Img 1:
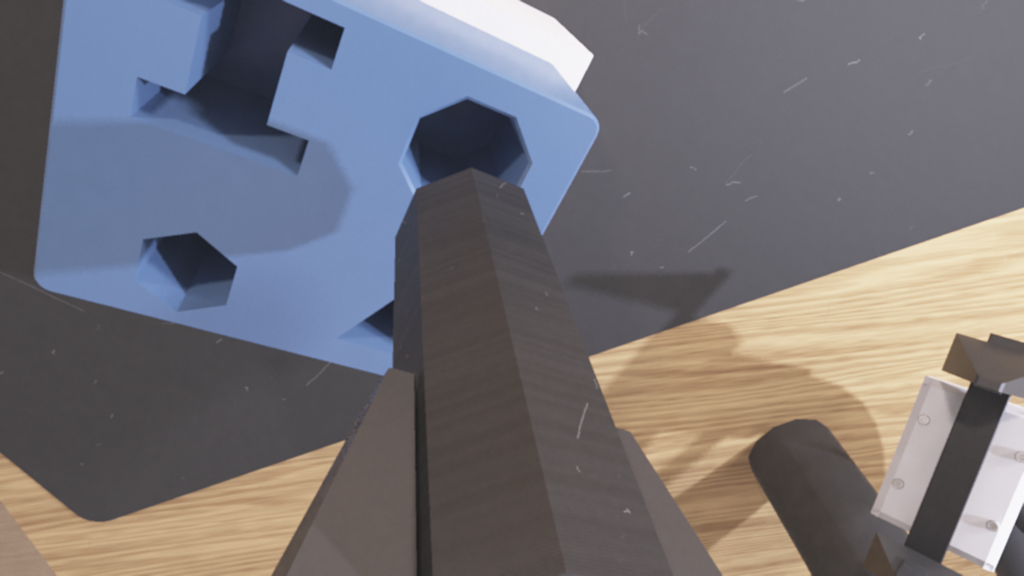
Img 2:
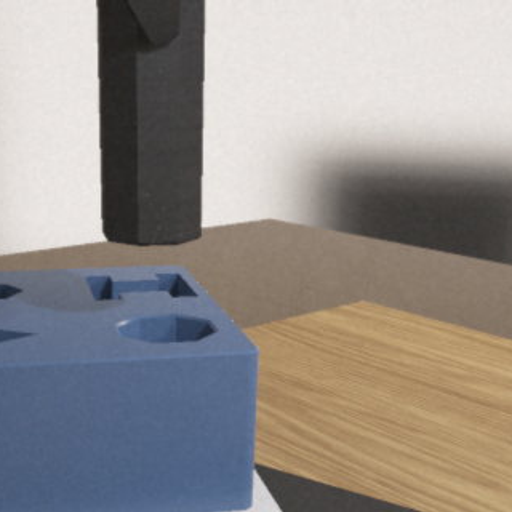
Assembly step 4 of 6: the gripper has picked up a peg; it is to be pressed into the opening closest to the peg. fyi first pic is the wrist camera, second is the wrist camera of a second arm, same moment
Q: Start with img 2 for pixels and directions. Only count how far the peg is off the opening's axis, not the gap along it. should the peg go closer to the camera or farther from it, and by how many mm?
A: farther from the camera, 0.9 mm
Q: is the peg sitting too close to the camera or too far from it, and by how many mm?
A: too close to the camera, 0.9 mm
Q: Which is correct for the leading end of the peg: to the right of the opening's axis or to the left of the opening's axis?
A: Left
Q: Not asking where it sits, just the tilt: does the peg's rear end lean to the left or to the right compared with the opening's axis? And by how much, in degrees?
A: 0°
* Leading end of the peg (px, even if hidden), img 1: (468, 233)
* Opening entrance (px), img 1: (466, 163)
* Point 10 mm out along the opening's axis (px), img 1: (469, 176)
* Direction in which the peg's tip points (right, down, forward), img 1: [-0.14, -0.55, 0.83]
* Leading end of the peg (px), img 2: (151, 237)
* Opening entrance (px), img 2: (166, 327)
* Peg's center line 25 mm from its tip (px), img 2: (150, 166)
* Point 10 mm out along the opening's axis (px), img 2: (166, 302)
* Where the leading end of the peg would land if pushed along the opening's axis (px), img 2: (151, 328)
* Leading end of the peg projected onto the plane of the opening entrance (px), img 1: (458, 180)
